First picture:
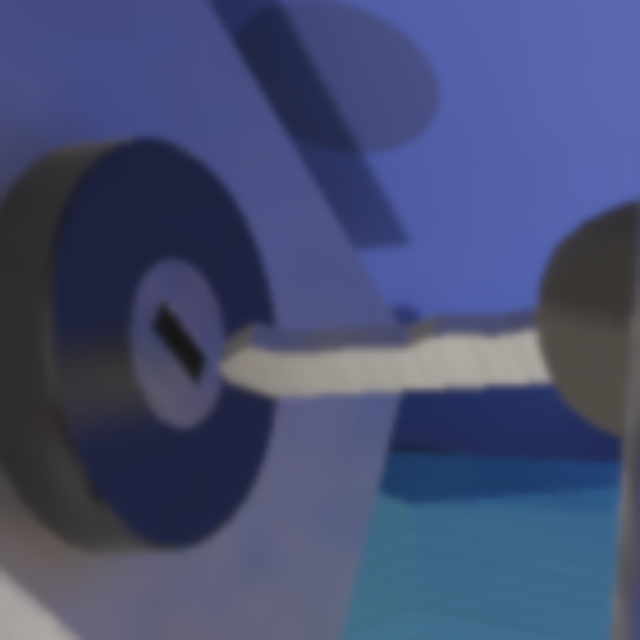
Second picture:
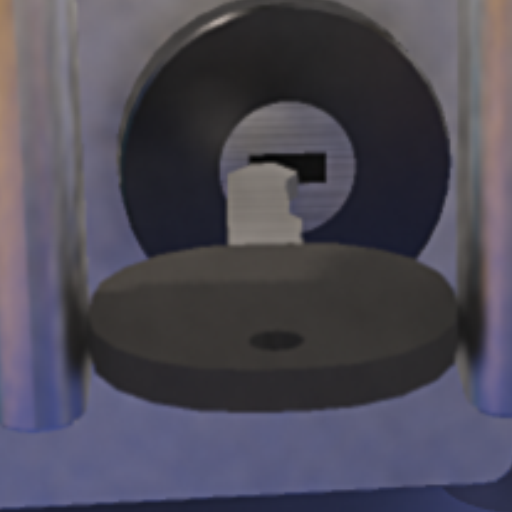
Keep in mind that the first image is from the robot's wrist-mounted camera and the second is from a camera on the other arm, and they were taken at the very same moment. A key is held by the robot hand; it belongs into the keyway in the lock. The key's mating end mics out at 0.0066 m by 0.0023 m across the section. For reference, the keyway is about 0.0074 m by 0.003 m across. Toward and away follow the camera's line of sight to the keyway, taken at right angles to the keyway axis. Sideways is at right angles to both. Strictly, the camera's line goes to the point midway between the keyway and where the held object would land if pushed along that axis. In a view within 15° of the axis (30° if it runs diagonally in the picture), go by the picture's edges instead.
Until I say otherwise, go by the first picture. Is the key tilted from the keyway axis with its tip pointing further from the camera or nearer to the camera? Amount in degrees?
Nearer, 6°

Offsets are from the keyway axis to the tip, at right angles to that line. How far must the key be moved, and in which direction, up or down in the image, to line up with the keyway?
1.7 mm up

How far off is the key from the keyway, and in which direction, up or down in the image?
1.7 mm down
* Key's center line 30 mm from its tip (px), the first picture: [616, 339]
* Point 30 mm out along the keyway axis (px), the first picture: [562, 311]
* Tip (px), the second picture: [263, 175]
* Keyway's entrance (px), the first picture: [179, 343]

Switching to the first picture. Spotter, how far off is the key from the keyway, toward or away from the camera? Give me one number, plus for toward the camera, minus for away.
-1.9 mm

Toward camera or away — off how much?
1.9 mm away from the camera.
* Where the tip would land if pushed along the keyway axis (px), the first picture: [195, 363]
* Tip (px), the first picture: [227, 361]
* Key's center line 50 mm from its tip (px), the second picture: [277, 379]
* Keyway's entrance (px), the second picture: [287, 168]
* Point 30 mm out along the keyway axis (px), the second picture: [332, 258]
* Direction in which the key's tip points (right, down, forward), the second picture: [-0.06, -0.29, 0.96]
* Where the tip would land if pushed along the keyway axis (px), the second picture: [260, 168]

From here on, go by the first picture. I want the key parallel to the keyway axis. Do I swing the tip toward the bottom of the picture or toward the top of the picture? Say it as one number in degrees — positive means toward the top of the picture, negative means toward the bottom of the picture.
-1

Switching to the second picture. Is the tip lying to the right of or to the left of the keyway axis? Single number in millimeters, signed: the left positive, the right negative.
2.3
